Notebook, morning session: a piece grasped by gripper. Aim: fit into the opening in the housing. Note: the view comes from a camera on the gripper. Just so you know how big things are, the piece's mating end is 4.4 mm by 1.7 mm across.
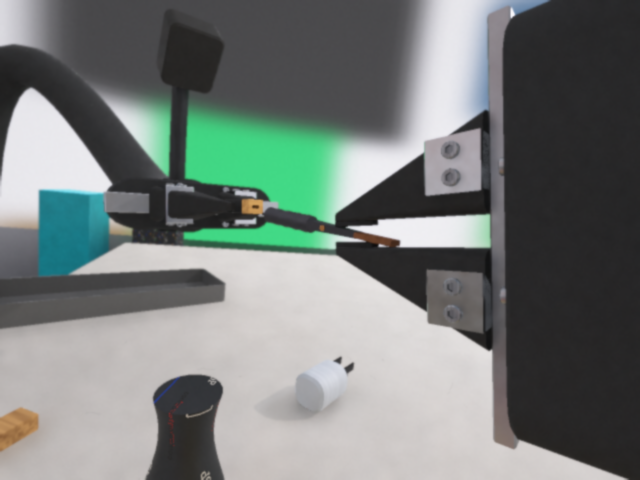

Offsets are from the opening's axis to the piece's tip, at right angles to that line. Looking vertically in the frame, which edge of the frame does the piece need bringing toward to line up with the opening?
The top edge

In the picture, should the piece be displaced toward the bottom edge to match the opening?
No

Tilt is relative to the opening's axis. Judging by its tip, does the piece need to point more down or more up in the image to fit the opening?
down

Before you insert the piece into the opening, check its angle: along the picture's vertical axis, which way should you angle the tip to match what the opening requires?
Down
